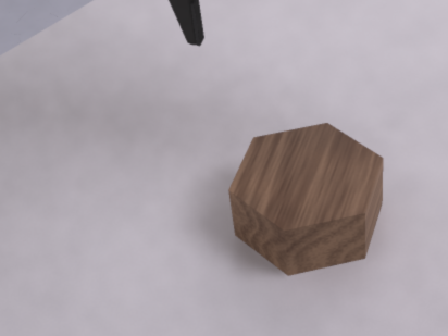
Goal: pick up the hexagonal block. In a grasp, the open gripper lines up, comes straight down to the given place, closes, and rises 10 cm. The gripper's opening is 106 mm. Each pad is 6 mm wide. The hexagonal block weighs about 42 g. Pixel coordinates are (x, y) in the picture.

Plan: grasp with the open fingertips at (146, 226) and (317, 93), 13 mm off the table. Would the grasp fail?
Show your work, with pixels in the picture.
Way in: clear.
Between the pads: nothing. They close 6 mm to the side of it.
Answer: Yes.
